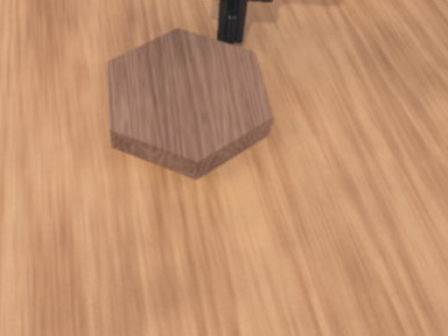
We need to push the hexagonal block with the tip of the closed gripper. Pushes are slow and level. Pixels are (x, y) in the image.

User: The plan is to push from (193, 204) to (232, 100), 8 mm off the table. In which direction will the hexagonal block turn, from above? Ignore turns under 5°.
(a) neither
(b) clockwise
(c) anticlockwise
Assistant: c
